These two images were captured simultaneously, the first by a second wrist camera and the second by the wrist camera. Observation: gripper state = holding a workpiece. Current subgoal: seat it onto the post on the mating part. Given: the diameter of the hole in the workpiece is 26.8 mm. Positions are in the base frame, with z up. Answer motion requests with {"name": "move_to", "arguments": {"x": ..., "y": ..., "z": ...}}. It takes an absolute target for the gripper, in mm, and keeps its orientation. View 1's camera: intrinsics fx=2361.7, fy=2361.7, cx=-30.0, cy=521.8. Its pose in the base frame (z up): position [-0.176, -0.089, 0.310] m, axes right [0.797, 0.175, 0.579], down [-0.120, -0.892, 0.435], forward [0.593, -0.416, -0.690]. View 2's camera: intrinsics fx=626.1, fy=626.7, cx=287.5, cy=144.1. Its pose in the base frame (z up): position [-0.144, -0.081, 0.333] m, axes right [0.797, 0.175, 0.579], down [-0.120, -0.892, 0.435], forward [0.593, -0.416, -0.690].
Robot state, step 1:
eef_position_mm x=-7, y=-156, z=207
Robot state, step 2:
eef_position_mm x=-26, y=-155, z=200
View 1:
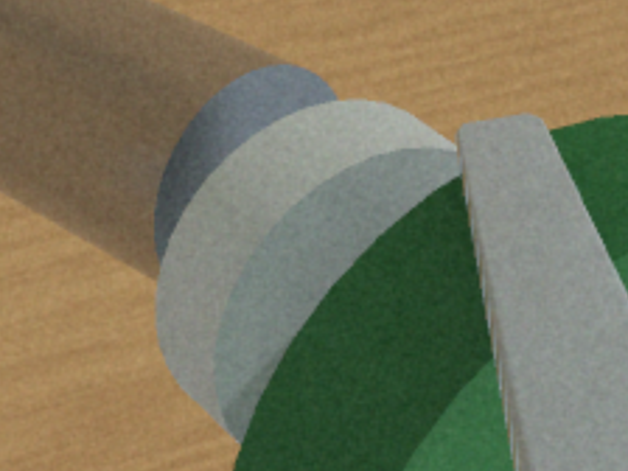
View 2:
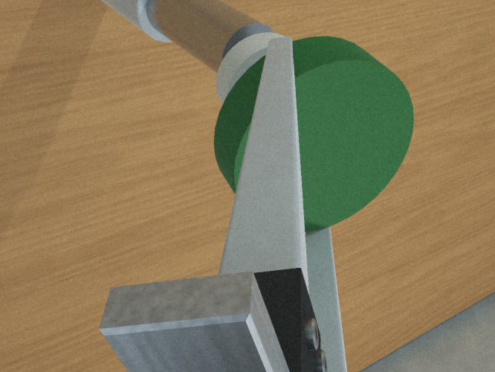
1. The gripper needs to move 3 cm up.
{"name": "move_to", "arguments": {"x": -26, "y": -155, "z": 230}}
